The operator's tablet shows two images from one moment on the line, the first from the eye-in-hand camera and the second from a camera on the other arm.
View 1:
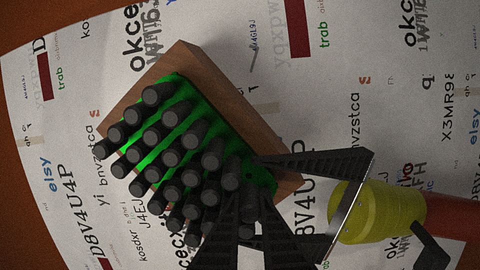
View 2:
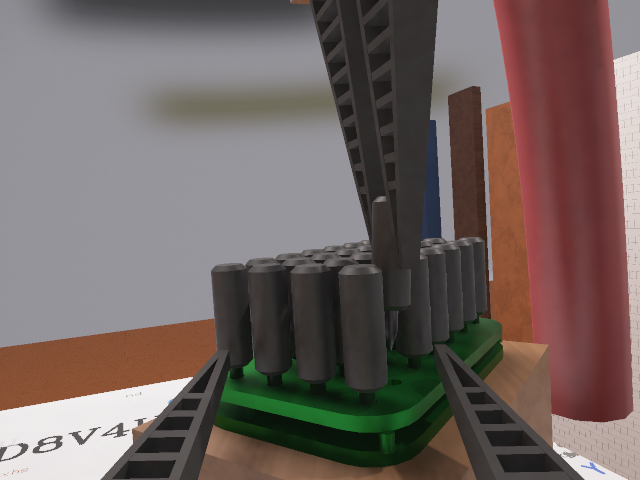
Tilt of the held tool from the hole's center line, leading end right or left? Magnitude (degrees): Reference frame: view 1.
0°
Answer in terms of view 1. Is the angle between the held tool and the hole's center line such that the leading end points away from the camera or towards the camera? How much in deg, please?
away, 4°
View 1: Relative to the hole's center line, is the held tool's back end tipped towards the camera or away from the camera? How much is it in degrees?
towards, 4°
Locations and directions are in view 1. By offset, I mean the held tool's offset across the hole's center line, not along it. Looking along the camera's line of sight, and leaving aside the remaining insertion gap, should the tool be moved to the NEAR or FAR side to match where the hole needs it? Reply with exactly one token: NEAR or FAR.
NEAR
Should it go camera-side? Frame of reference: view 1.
Yes.
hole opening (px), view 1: x=248, y=175
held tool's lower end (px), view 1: x=248, y=182
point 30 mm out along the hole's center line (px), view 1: x=249, y=191
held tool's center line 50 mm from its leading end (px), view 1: x=249, y=210
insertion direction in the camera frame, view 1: [0.02, -0.27, 0.96]
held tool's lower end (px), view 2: x=389, y=352
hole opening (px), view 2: x=393, y=382
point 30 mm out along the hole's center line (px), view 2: x=389, y=302
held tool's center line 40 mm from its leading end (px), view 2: x=391, y=244
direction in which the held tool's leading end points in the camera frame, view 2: [-0.01, 1.00, 0.03]
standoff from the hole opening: 11 mm
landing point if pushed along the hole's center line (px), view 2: x=391, y=382
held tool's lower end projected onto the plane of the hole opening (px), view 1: x=248, y=176
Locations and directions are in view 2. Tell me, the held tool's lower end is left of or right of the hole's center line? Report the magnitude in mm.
left, 1 mm
